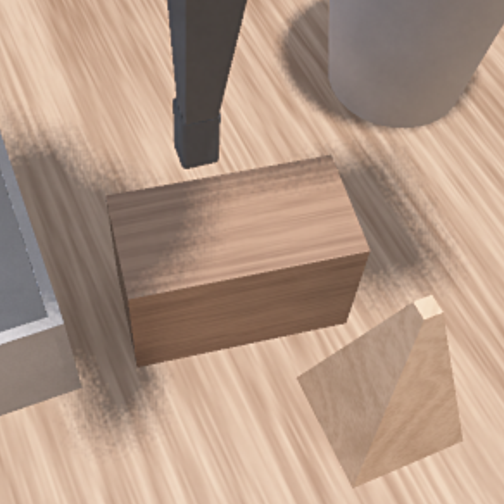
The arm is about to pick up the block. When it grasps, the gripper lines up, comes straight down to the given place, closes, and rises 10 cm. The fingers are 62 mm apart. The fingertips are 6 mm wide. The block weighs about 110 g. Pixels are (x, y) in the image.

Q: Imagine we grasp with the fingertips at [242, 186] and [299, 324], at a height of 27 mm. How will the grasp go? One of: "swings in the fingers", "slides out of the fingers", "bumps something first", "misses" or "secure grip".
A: secure grip
